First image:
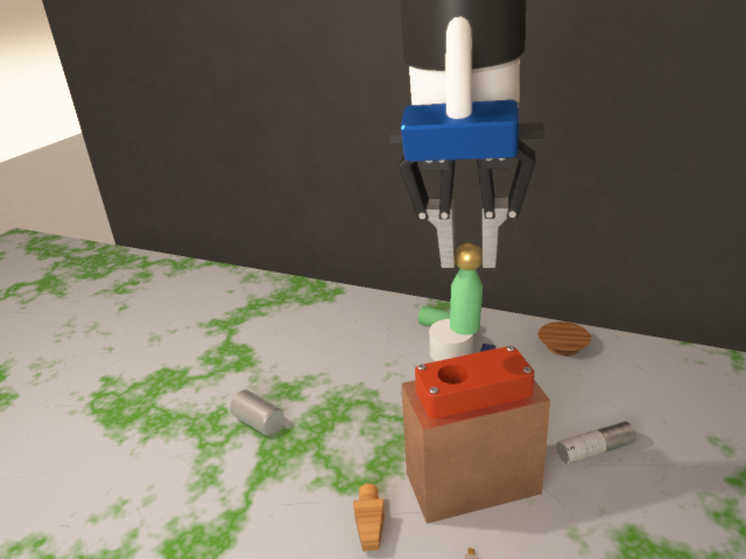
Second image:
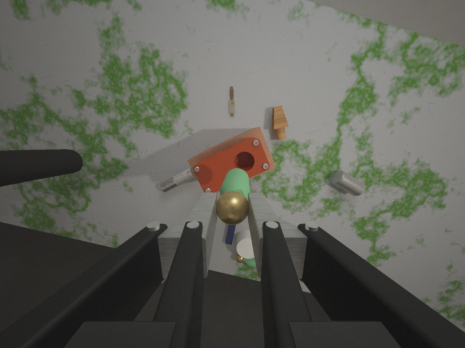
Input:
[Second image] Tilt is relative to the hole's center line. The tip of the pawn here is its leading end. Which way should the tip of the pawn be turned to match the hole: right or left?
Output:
Left
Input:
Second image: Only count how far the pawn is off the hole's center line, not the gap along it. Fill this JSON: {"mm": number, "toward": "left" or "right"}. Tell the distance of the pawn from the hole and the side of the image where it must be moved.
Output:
{"mm": 8.5, "toward": "right"}
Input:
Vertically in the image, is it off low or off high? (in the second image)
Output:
Low
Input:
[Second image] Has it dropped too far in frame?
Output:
Yes
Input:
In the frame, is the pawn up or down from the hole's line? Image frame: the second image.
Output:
It's down from the line in the frame.
